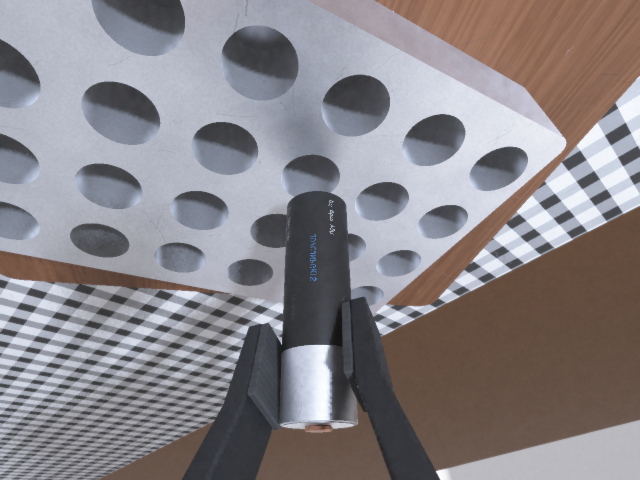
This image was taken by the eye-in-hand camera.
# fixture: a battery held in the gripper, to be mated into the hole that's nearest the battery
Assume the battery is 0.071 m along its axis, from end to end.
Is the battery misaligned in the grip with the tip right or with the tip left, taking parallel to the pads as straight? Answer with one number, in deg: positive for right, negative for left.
7.5
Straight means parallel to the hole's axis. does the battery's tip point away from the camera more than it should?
no
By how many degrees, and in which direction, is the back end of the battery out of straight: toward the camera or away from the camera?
9.6°, away from the camera
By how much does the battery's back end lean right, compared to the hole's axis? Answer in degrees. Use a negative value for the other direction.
-5.1
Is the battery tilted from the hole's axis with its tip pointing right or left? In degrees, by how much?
right, 5.1 deg
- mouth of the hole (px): (310, 178)
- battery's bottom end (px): (316, 208)
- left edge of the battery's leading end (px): (287, 209)
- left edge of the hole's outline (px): (281, 181)
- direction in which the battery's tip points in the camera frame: [-0.01, -0.87, 0.50]
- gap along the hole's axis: 15.7 mm
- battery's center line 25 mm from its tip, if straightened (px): (323, 265)
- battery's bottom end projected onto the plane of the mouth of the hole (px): (313, 178)
